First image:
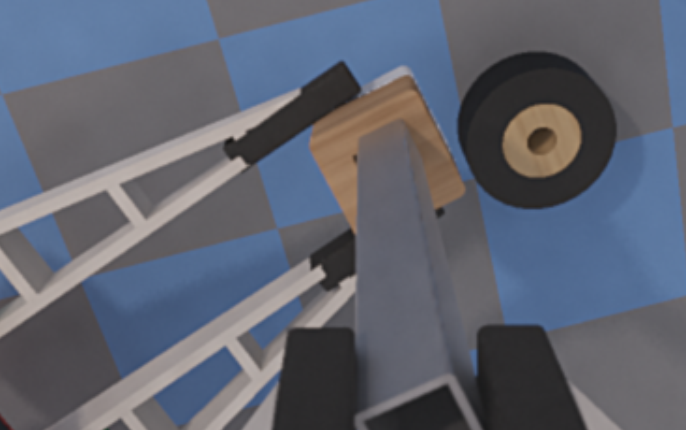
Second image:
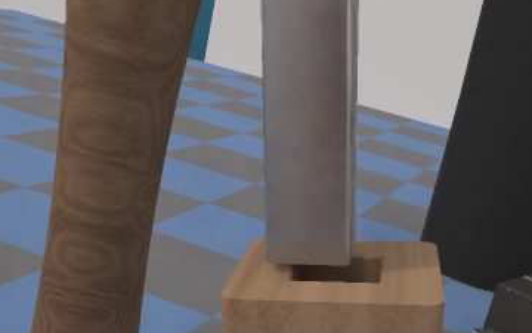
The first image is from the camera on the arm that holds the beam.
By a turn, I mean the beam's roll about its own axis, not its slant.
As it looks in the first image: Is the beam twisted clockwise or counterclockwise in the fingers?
Counterclockwise
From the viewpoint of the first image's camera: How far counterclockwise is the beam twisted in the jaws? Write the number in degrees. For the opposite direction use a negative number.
25
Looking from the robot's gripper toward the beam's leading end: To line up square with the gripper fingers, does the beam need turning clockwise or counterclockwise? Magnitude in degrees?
Clockwise, 25 degrees
